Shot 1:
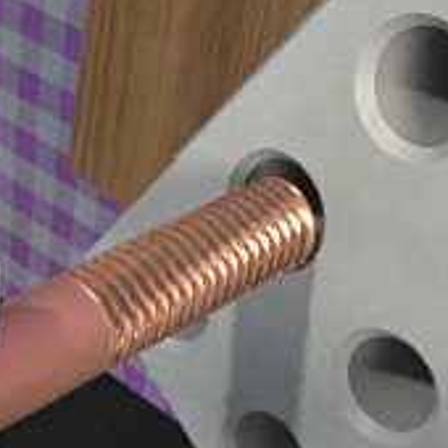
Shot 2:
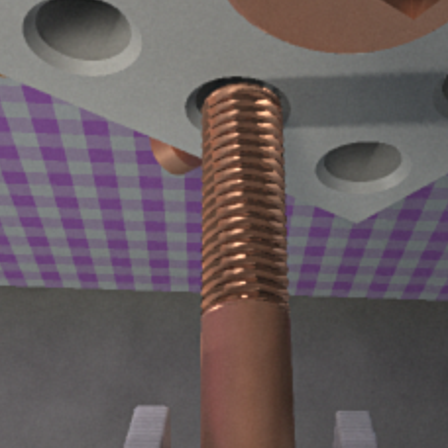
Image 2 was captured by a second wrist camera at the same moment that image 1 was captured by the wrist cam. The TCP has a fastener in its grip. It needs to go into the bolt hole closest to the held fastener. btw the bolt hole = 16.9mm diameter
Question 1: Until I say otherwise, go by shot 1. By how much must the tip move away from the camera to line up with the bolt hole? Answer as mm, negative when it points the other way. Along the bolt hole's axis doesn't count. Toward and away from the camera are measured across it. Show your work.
Shot 1: tip at [278, 221], bolt hole at [273, 212]
Shot 2: tip at [242, 107], bolt hole at [237, 110]
Let g be the gap along the axis, d the offset away from shot 1's camera, and s the offset downward in shot 1
s ≈ 1.7 mm
In shot 1 it looks -0.2 mm out along the axis: 0.69 g + 0.72 d = -0.2
In shot 2 it looks 0.8 mm across the axis (right is positive): 0.67 d + 0.74 s = 0.8
Solving: g = 0.4 mm, d = -0.7 mm
Answer: 0.7
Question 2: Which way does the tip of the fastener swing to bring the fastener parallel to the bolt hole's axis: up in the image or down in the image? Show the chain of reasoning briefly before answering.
Tip at [278, 221]
50 mm back along its center line: [54, 338]
If it were straight, that would be at [49, 325]
The difference has a component of 12.9 px down in the image
At about 7.07 px/mm, that's 12.9 / 7.07 = 1.8 mm
Its tail end leans asin(1.8 / 50) = 2° that way, so its tip points up in the image
Answer: down
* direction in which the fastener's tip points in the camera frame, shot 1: [0.74, -0.44, 0.51]
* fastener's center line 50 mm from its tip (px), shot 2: [246, 342]
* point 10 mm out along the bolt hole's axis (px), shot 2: [236, 153]
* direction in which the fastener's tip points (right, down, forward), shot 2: [-0.01, -0.91, 0.42]
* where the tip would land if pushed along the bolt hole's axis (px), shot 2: [242, 105]
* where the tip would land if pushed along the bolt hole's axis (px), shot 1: [280, 220]
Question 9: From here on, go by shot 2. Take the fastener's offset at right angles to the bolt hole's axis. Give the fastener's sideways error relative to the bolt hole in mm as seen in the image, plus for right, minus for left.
+0.9 mm
